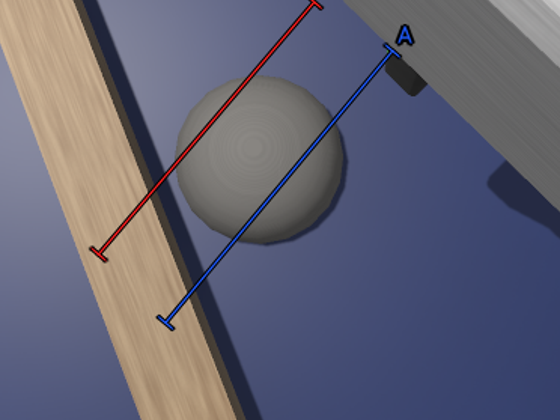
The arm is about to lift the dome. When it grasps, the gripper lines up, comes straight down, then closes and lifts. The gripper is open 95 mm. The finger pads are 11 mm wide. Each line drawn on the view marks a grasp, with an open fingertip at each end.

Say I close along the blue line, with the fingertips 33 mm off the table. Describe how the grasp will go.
The fingers miss it, and close on air.
